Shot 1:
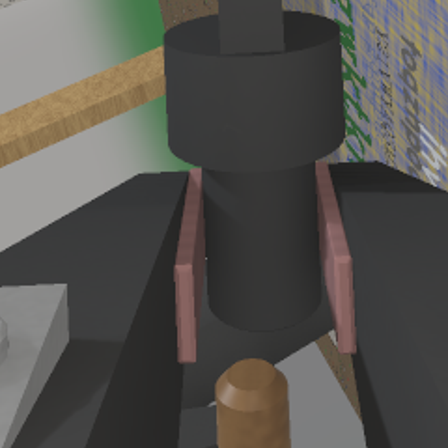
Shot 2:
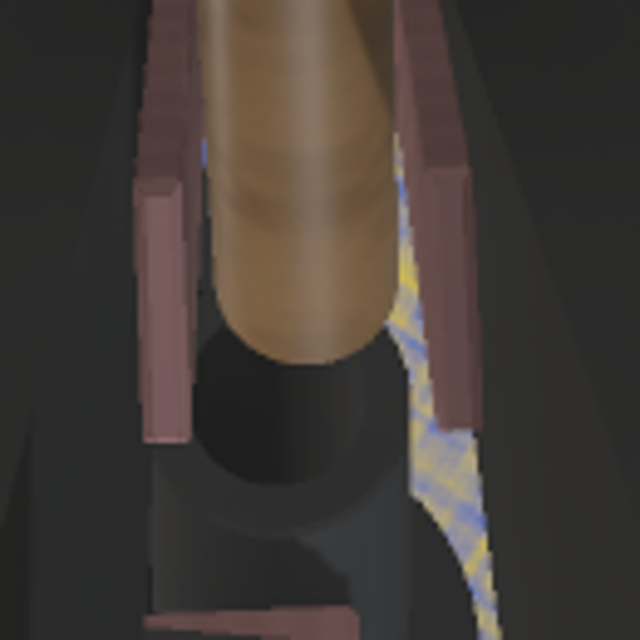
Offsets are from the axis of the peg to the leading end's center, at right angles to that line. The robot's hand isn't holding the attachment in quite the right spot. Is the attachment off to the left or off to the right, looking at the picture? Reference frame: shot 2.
It's off to the left.

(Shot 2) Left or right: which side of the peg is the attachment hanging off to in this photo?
left

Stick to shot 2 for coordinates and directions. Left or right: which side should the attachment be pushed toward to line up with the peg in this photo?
right

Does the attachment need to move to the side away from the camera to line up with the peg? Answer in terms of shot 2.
No
